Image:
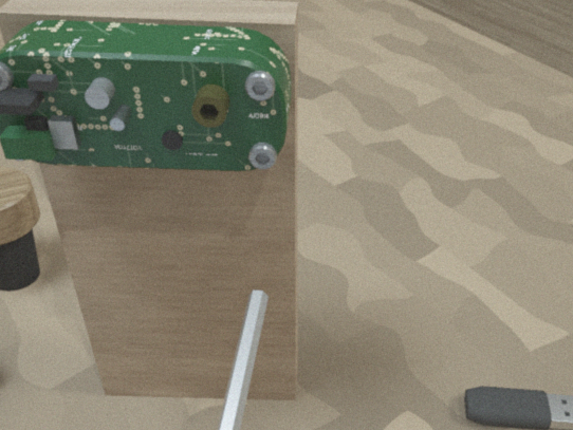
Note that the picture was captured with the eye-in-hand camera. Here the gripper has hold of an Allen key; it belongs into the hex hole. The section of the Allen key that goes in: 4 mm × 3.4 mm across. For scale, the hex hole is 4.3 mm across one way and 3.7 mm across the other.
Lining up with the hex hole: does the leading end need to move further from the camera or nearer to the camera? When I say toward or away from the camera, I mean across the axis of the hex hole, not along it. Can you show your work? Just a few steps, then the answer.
Leading end at [259, 294], hex hole at [209, 112]
Gap along the axis ≈ 28.8 mm
Pushed straight in, it lands at [270, 211]
Its miss has a component of 82.2 px further from the camera
Scale that way ≈ 3.72 px/mm
Offset = 82.2 / 3.72 = 22.1 mm
=> nearer
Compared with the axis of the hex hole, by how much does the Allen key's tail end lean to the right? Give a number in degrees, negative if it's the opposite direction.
-3
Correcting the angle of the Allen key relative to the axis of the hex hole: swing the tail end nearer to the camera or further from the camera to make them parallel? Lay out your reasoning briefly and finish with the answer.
If it were straight, the Allen key would be seen about 44° from end-on
It's seen about 56° from end-on
Its tail end leans 56 - 44 = 12° further from the camera, so its leading end points nearer to the camera
=> nearer
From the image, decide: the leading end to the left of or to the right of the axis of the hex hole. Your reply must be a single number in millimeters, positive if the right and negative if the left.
18.0
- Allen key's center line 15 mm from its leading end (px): [244, 358]
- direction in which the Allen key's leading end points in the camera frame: [0.10, -0.76, 0.65]
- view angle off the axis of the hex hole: 30°
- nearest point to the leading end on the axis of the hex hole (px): [184, 188]
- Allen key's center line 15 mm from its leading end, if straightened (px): [251, 350]
